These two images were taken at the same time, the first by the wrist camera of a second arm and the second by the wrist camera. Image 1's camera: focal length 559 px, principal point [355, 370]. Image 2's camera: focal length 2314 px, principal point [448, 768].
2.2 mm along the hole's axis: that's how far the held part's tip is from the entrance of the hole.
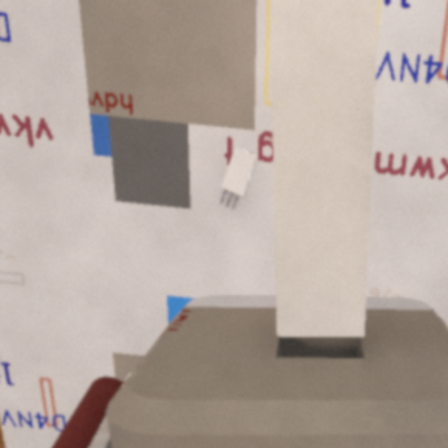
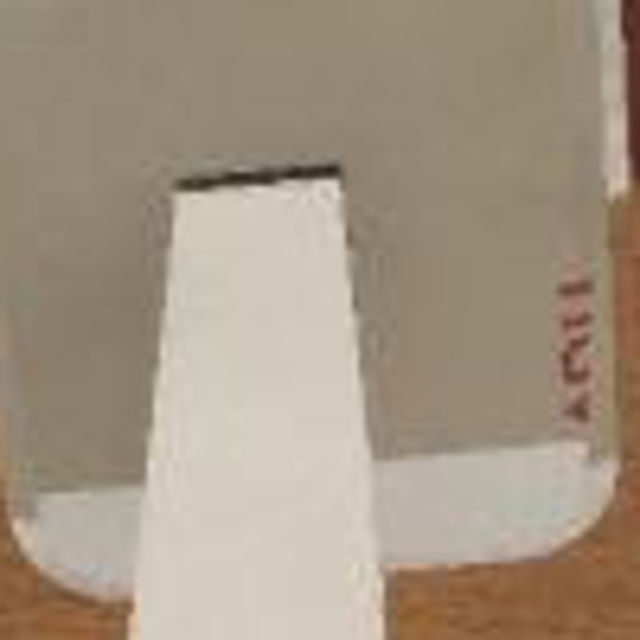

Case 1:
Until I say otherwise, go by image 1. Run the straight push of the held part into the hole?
Yes. It's lined up and straight, so guide it straight in.
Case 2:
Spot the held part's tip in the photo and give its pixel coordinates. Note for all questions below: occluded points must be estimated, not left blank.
[320, 323]
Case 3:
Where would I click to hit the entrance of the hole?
[319, 342]
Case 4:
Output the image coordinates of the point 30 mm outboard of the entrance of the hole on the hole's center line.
[323, 15]
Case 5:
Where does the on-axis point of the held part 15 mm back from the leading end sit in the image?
[321, 172]
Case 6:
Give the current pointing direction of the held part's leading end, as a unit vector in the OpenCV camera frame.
[-0.03, 0.92, 0.39]
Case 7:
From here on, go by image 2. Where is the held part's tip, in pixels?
[268, 264]
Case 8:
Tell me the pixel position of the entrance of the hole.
[268, 251]
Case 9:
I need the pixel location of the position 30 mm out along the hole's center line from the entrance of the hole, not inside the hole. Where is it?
[269, 474]
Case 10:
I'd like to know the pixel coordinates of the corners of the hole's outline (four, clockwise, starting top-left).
[176, 178], [340, 162], [357, 320], [198, 336]
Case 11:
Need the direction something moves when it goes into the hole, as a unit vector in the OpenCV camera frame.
[-0.07, -0.51, 0.86]
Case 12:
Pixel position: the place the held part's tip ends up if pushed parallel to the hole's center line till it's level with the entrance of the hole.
[268, 251]
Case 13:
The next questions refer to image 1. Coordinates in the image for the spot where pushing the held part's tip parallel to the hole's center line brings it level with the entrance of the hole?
[320, 342]
